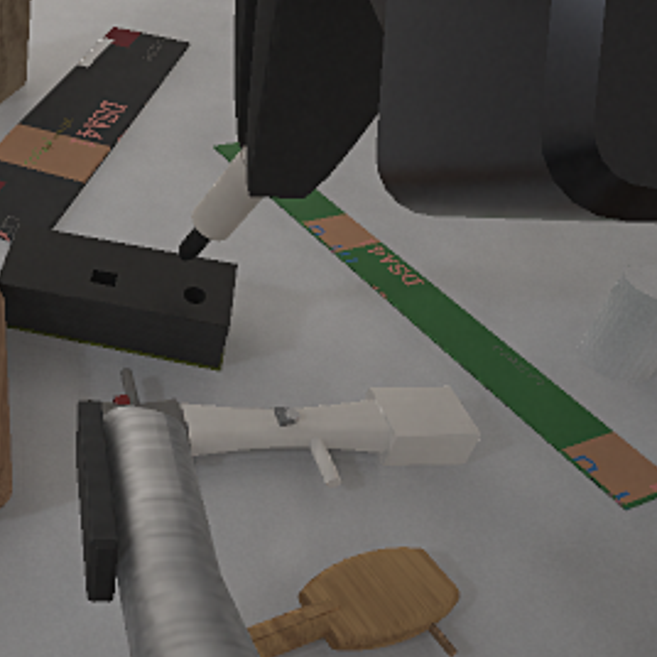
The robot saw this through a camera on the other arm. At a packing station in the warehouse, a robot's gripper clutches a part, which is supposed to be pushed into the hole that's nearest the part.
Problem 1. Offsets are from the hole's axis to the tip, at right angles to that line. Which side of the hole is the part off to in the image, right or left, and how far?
Left, 4.6 mm
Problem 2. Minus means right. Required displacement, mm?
-4.6 mm
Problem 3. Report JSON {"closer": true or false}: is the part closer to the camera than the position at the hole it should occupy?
{"closer": false}
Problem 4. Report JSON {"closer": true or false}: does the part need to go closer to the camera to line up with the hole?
{"closer": true}
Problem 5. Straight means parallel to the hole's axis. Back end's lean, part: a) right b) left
a
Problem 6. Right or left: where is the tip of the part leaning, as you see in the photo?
left
